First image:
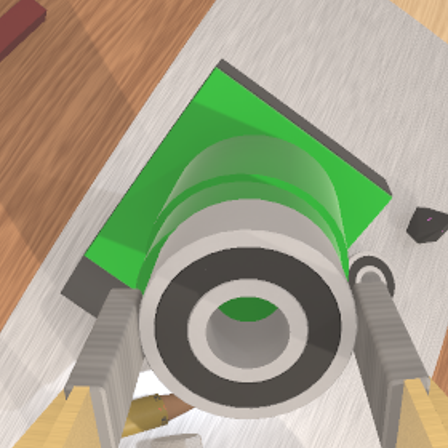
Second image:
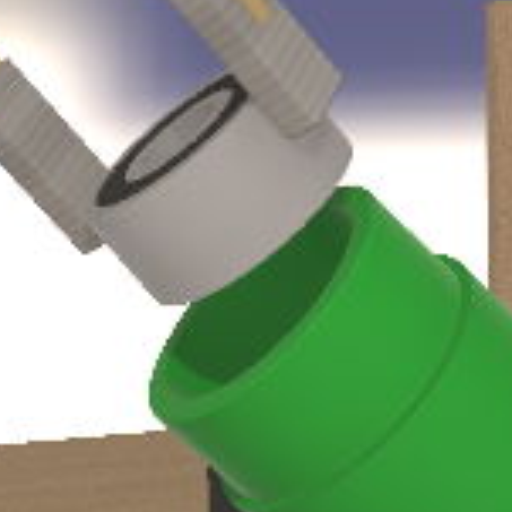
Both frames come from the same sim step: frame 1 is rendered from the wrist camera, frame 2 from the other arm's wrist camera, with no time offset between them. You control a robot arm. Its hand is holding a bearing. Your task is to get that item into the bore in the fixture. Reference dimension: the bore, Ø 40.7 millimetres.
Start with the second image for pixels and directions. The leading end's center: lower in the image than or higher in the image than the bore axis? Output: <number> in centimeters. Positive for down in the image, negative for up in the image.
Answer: -0.9
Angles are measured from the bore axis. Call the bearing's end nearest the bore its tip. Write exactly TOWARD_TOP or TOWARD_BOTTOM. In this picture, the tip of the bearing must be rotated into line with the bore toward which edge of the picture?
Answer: TOWARD_TOP
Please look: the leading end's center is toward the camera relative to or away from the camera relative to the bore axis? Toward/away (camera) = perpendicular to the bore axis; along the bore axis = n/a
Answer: away
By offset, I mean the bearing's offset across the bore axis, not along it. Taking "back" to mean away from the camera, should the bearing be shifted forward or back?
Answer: forward
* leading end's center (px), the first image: (248, 290)
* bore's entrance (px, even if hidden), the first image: (239, 310)
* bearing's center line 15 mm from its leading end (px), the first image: (247, 324)
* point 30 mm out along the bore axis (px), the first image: (225, 394)
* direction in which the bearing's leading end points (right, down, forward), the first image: [0.02, -0.19, 0.98]
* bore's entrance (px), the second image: (255, 299)
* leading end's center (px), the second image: (250, 221)
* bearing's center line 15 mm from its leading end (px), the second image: (192, 152)
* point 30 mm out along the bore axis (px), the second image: (120, 174)
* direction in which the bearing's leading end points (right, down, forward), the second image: [0.65, 0.73, 0.20]
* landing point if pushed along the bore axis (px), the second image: (283, 252)
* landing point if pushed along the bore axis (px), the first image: (250, 273)
